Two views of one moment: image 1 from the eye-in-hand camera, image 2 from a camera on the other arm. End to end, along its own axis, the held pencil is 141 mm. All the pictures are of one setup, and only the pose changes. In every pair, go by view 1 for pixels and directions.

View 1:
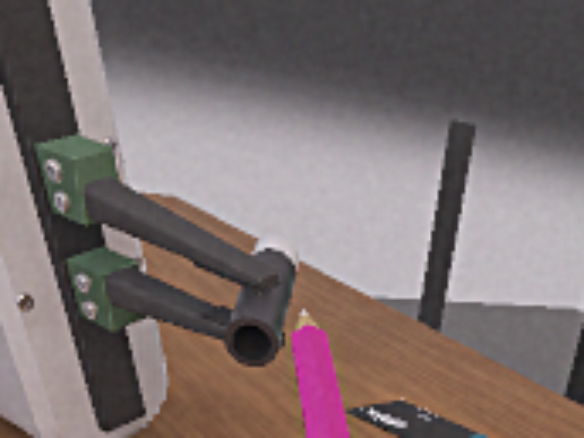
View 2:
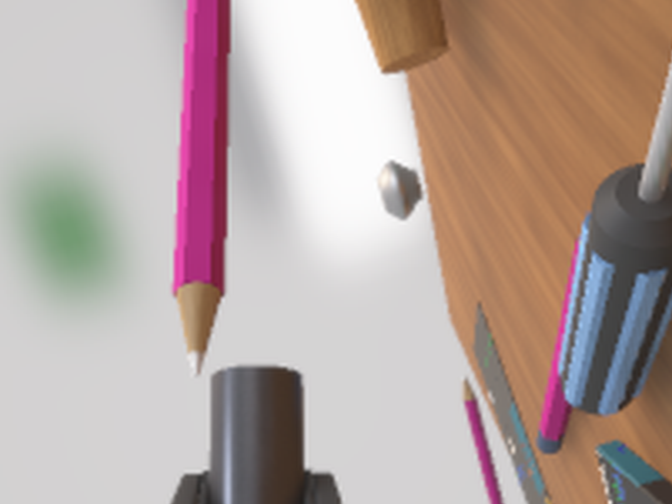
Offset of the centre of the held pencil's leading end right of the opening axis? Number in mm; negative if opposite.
9.3
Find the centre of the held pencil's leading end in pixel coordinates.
[303, 312]

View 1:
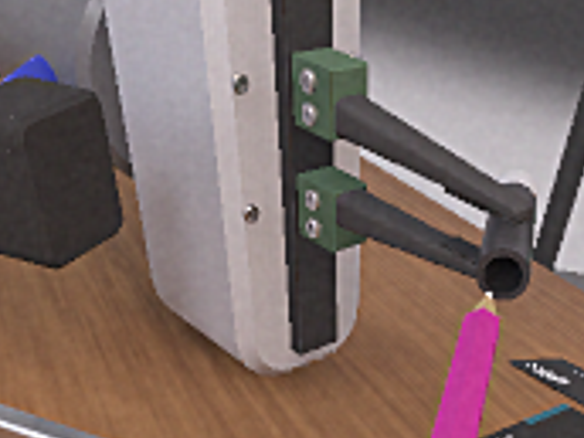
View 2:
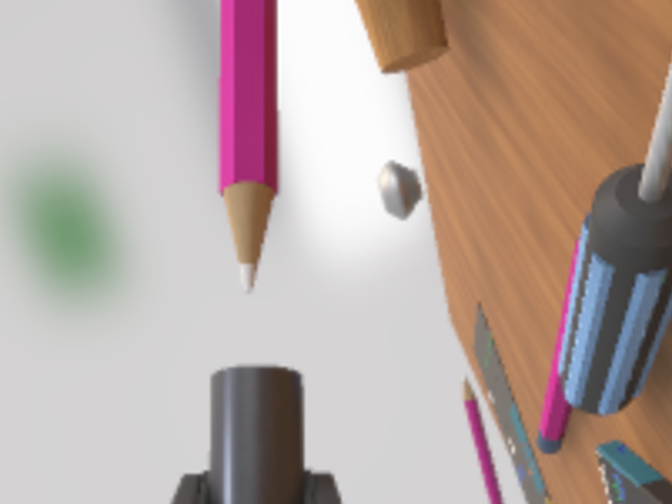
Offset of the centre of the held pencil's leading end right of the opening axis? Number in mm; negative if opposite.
-2.3
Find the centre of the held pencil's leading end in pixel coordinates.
[489, 293]

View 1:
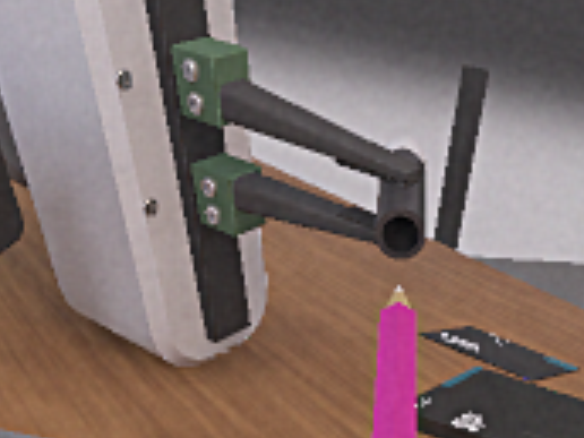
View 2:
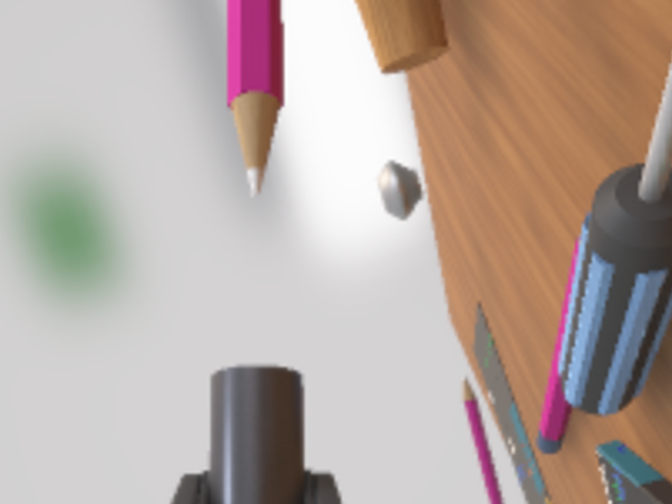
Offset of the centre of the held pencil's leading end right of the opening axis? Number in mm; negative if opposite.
0.0
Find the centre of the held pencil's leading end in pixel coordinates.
[399, 287]
